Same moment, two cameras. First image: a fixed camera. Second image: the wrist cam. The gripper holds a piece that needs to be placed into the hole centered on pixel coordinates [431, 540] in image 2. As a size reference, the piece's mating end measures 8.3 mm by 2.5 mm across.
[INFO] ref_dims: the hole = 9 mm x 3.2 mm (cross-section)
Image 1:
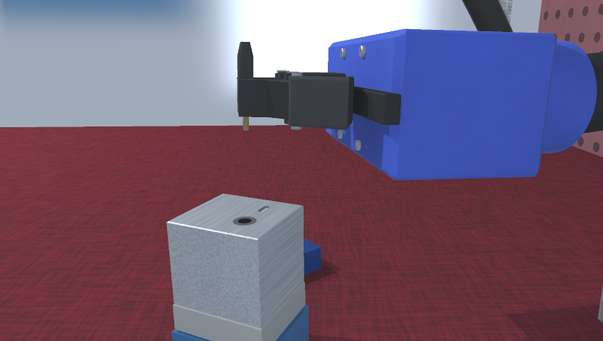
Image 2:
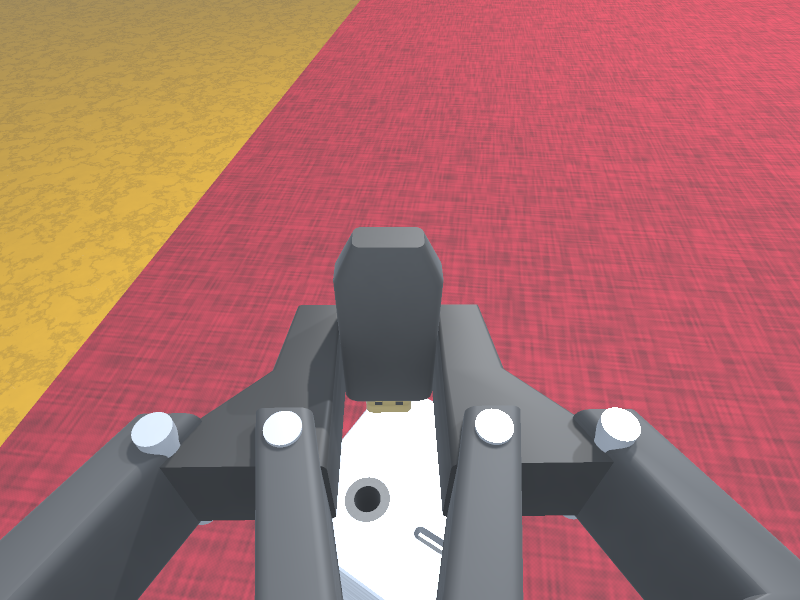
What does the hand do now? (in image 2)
Tilt the piece's back end 2 degrees left, pivoting on its leading end. Turn it 34 degrees clockwise, as seen from its back end. Move the piece 8.3 mm right and 7.6 mm toward the camera. Then slide it straight in.

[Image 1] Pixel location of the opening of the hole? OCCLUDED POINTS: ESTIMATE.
(263, 208)

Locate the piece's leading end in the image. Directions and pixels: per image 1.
(245, 129)

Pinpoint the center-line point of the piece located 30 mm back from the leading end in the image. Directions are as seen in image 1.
(245, 64)

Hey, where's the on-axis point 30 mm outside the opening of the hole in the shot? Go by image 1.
(261, 152)

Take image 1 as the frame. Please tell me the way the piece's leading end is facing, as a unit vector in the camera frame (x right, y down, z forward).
[-0.02, 0.97, 0.23]

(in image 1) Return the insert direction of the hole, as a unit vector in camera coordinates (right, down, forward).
[0.01, 0.96, 0.27]

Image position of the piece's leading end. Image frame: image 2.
(389, 407)

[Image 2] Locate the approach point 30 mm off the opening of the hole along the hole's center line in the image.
(434, 479)

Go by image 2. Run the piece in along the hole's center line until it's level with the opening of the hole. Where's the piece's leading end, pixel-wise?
(396, 508)

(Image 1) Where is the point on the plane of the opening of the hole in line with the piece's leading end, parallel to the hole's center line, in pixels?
(249, 215)

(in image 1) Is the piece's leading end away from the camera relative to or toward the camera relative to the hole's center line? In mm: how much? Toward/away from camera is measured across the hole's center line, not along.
toward, 8.5 mm

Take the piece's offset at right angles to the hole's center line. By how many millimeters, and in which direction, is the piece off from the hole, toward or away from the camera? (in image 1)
8.5 mm toward the camera
